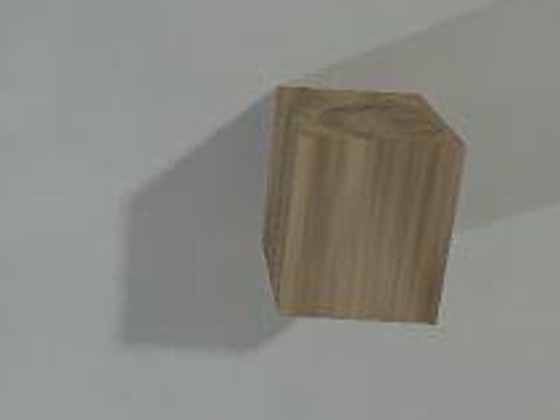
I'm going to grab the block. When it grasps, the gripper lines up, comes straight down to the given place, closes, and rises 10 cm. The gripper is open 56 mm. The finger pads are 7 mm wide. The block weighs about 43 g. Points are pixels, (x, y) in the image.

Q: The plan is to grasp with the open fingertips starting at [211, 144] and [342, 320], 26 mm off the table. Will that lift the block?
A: No
